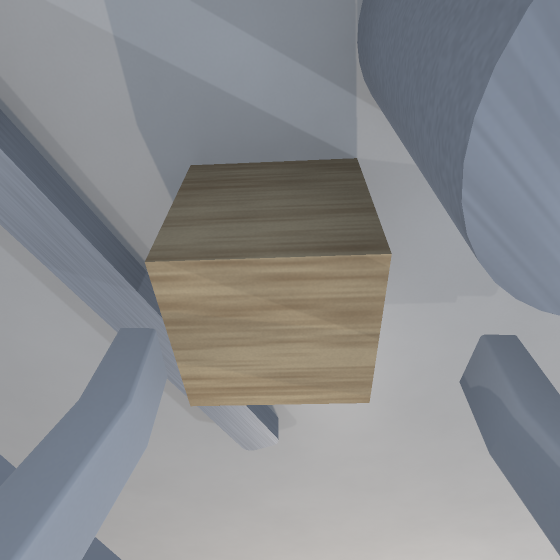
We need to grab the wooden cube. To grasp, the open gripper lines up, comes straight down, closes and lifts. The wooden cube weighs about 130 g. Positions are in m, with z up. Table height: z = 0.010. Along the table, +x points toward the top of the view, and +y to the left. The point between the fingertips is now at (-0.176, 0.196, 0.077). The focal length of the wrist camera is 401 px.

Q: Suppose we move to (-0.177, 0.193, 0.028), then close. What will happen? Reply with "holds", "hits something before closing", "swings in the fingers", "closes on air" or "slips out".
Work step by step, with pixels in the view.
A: Open fingertips: (204, 257) and (430, 261)
Their height above the table: 0.018 m
Way in: a finger hits the wooden cube at (181, 363).
Answer: hits something before closing

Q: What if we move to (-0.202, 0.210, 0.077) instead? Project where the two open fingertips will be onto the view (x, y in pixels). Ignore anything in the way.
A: (133, 410) and (400, 415)

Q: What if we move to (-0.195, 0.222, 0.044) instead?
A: (124, 320) and (351, 324)

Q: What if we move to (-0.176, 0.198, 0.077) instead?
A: (155, 354) and (462, 360)

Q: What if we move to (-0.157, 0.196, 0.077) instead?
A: (148, 303) and (491, 309)

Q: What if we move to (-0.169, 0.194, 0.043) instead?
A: (189, 262) and (444, 267)

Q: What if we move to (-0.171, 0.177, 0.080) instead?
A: (227, 352) and (550, 358)

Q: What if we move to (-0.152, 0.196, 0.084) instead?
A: (134, 306) and (512, 313)
